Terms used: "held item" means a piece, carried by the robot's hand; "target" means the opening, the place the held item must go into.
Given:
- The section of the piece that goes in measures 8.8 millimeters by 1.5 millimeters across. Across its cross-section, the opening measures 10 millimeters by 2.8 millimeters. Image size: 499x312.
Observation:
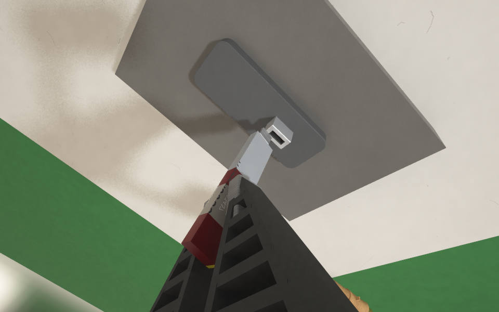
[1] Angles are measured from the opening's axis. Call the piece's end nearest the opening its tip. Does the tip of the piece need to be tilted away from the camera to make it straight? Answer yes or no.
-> yes

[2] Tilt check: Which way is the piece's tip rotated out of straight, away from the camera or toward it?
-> The tip is rotated 2° toward the camera.

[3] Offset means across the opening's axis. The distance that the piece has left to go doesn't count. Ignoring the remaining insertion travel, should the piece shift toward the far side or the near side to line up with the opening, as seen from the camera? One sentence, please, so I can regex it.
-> It should shift toward the far side.

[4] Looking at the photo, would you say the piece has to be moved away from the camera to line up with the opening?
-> Yes

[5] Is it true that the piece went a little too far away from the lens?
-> No

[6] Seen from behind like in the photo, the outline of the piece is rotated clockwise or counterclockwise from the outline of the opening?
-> clockwise

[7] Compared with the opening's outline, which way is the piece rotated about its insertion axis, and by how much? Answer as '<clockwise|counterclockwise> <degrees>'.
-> clockwise 10

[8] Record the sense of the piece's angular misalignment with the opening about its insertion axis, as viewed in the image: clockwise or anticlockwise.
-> clockwise

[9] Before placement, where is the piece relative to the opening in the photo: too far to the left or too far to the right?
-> It's too far to the left.

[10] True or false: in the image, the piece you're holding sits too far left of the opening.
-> True

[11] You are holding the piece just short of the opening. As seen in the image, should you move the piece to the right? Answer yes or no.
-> Yes

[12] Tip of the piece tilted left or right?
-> Right

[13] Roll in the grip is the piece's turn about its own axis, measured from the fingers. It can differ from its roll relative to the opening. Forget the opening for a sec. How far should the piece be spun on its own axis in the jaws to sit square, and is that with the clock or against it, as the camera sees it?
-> 10 degrees against the clock

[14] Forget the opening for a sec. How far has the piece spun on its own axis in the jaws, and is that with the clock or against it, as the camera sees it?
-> 10 degrees with the clock

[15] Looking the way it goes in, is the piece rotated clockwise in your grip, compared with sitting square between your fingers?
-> Yes
